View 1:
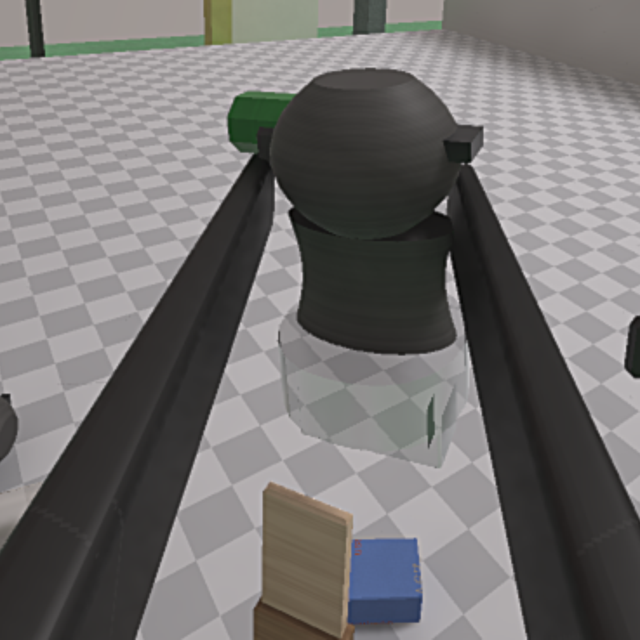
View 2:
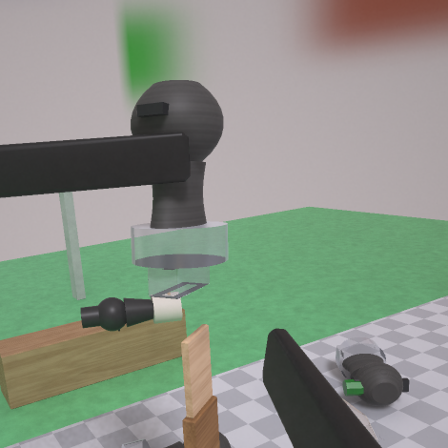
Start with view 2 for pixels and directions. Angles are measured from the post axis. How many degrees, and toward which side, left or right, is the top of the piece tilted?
3 degrees, right

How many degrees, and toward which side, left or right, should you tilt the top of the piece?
3 degrees, left

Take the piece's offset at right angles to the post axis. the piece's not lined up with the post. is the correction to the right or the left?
to the right

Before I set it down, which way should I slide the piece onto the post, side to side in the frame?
Right

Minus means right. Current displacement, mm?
4.8 mm

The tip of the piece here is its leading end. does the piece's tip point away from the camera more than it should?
no

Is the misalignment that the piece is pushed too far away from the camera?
No

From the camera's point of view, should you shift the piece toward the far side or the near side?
The far side
